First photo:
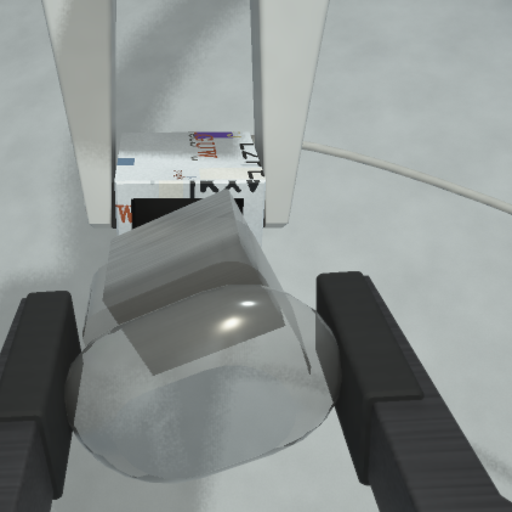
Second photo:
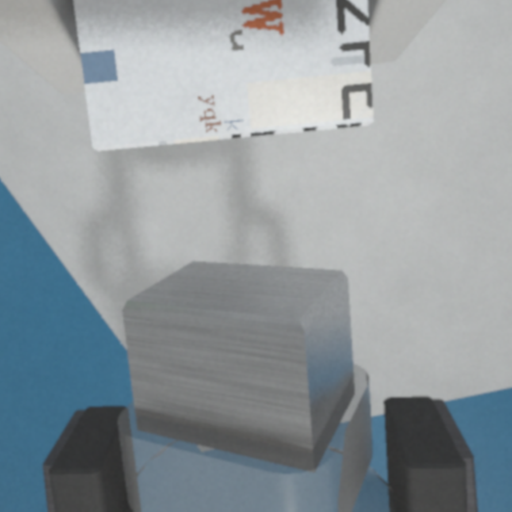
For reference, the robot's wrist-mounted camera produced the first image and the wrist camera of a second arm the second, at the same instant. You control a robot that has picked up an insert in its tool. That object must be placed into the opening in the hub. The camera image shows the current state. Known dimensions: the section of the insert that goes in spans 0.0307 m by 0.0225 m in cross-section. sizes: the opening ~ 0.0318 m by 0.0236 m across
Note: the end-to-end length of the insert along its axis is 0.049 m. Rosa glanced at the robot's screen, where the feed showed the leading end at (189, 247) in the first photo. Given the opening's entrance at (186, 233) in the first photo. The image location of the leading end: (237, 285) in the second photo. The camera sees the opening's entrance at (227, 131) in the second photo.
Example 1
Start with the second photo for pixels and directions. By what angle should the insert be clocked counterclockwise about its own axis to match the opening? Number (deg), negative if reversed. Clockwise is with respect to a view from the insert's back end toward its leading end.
-27
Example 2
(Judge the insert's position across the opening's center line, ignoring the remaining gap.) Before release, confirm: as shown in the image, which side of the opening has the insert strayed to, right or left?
Left
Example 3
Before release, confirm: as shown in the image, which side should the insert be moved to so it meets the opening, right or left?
Right
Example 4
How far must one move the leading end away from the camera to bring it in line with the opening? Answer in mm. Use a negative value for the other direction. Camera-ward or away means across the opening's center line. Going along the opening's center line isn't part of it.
+12.6
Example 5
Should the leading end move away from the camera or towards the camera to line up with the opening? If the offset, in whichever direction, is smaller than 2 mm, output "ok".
away
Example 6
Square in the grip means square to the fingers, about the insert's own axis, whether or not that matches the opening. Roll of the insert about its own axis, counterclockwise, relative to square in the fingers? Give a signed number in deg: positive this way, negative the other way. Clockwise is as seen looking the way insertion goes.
+22
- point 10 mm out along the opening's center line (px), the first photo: (188, 255)
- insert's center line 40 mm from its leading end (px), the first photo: (199, 382)
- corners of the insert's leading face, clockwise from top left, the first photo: (115, 237), (225, 188), (262, 257), (155, 301)
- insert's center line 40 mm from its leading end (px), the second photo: (257, 502)
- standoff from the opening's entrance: 24.4 mm
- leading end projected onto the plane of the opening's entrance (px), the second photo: (223, 137)
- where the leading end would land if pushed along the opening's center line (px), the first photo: (185, 195)
